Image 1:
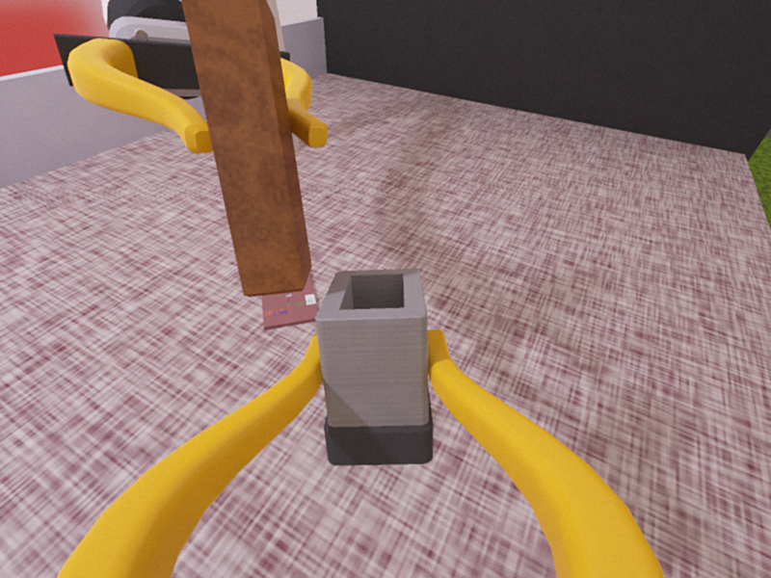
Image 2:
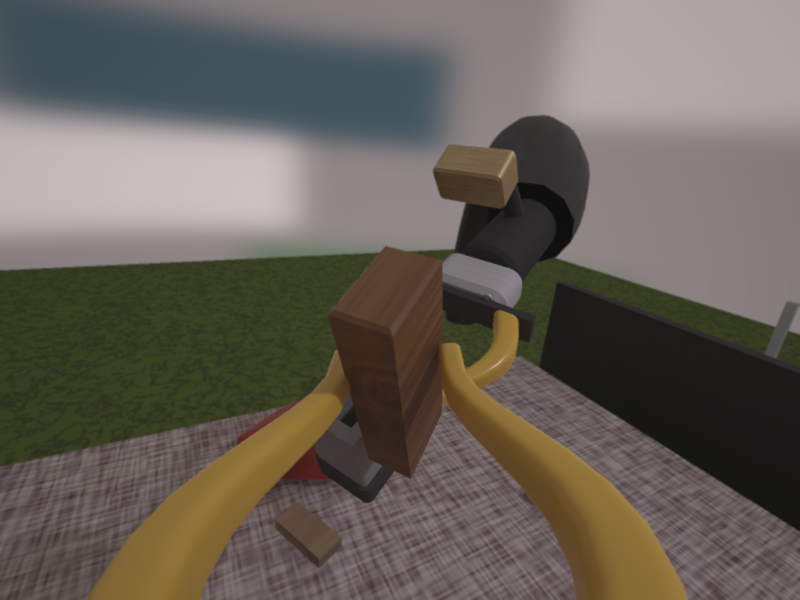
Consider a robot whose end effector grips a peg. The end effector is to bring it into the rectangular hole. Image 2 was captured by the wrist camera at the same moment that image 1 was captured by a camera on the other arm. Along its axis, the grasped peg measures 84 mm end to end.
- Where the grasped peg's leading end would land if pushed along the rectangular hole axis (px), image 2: (407, 438)
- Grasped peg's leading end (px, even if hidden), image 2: (406, 436)
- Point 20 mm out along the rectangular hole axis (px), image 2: (350, 363)
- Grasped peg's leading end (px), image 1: (282, 282)
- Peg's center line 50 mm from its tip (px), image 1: (254, 125)
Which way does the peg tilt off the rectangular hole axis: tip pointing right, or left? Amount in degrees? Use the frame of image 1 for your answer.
Right, 2°
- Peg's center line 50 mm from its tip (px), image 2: (397, 361)
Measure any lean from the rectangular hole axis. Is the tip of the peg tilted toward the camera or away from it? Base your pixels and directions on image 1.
toward
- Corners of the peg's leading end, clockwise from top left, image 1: (266, 274), (309, 269), (301, 291), (249, 297)
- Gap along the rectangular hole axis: 1 mm
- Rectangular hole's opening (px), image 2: (357, 392)
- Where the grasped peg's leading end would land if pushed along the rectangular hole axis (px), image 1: (282, 285)
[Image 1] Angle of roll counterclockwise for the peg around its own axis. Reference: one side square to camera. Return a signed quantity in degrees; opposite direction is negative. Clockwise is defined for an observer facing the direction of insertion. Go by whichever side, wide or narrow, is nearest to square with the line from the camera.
-11
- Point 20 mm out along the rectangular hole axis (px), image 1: (371, 229)
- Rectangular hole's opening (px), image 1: (374, 289)
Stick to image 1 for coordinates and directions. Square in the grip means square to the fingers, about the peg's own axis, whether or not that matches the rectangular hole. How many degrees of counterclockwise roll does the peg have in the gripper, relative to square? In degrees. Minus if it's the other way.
-27
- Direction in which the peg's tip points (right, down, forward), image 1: [0.09, 0.95, 0.30]
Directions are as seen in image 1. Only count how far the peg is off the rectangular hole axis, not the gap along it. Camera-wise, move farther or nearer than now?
Nearer
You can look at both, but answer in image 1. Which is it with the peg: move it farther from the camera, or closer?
Move it closer to the camera, 13 mm.
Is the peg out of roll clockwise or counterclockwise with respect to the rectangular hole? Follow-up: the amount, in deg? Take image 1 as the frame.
Counterclockwise, 8°
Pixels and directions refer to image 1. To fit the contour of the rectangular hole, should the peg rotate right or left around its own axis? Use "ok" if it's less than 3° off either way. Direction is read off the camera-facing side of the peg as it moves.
Left
